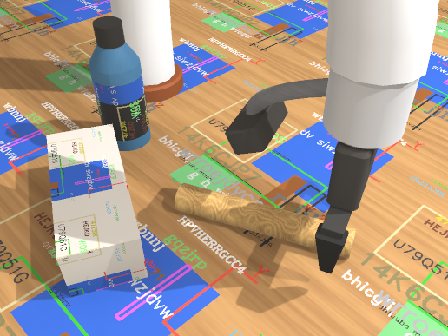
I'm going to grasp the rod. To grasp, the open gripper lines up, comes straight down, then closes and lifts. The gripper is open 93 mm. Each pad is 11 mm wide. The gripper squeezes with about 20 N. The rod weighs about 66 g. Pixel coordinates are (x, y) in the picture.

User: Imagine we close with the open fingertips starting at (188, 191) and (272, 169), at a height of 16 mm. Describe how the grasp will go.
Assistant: A finger hits the rod on the way in.
